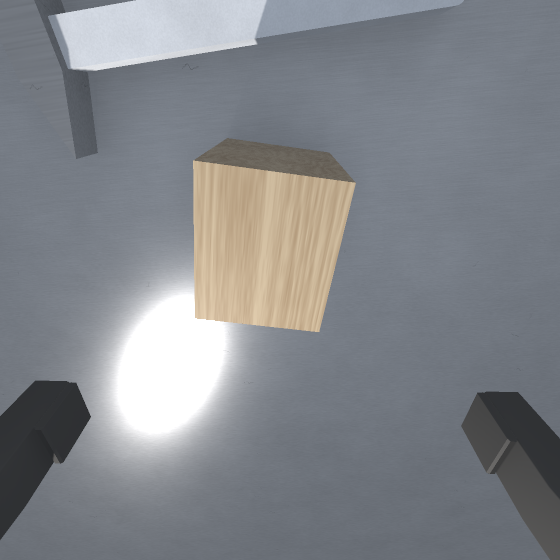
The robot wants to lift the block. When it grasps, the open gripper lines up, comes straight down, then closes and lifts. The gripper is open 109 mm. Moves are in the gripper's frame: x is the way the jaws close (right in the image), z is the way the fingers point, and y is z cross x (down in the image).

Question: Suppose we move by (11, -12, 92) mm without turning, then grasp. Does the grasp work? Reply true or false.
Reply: true

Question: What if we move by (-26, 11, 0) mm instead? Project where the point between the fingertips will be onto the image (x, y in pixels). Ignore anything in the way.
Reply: (189, 427)

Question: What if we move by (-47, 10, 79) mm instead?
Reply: (189, 286)

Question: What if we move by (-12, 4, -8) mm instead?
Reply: (230, 439)

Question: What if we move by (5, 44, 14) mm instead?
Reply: (288, 450)

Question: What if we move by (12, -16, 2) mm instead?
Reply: (321, 359)

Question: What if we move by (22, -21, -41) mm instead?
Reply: (433, 556)

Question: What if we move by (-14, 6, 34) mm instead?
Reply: (242, 340)

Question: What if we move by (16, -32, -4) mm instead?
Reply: (349, 325)
